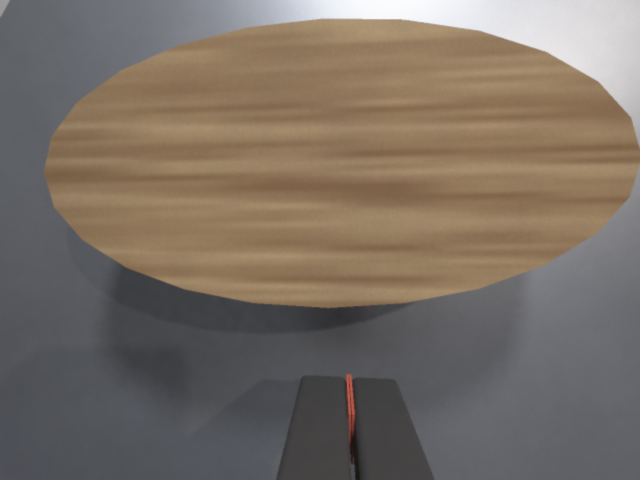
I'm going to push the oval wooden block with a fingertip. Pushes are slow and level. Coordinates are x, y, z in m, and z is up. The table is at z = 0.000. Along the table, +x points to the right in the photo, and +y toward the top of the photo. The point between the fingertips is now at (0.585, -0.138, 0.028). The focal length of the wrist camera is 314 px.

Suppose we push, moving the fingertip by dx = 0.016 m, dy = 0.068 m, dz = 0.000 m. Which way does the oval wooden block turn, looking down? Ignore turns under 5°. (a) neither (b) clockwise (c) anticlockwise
c

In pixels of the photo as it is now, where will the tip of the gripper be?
(404, 170)

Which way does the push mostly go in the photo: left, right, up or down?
up

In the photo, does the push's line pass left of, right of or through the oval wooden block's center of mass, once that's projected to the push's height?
Right of it
